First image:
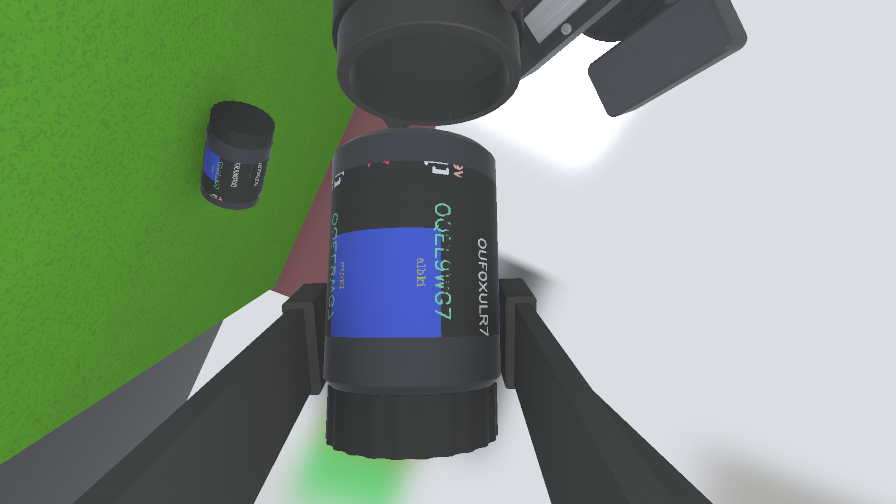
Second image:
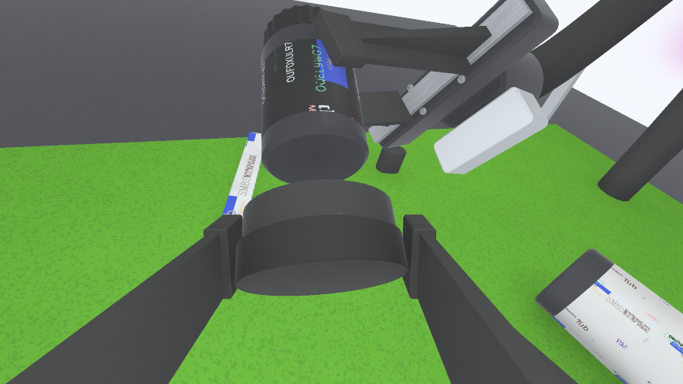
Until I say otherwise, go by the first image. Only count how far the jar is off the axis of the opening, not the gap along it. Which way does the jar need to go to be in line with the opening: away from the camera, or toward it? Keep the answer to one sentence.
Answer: It needs to go away from the camera.
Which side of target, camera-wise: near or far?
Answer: Near.
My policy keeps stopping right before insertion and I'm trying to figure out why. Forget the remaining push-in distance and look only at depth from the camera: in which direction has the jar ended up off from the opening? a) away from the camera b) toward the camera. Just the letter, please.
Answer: b
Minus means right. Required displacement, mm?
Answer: -4.3 mm
